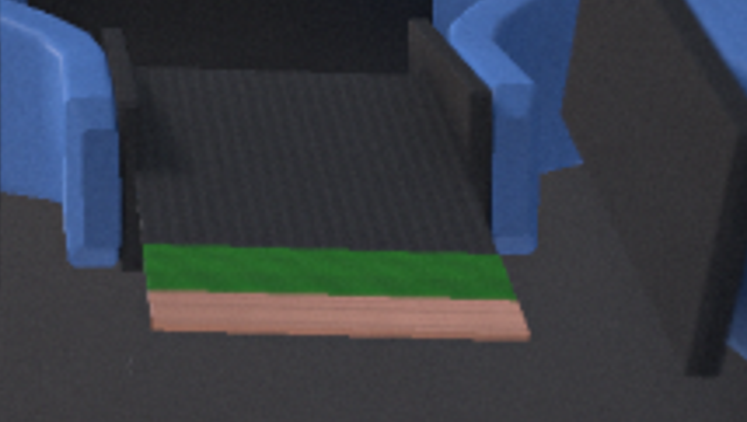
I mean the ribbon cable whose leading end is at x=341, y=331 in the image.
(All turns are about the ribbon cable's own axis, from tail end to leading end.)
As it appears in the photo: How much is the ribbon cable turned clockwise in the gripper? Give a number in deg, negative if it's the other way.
+4
